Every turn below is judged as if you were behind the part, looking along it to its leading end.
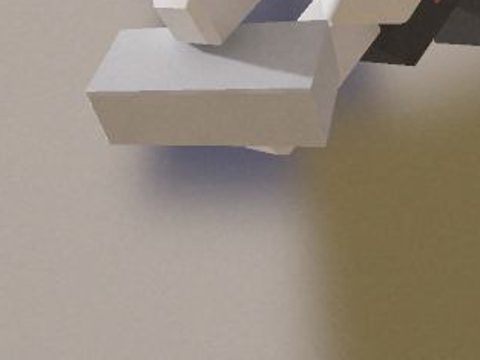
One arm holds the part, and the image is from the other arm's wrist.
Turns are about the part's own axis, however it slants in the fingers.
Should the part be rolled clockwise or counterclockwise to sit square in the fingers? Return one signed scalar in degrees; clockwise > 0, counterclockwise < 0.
14
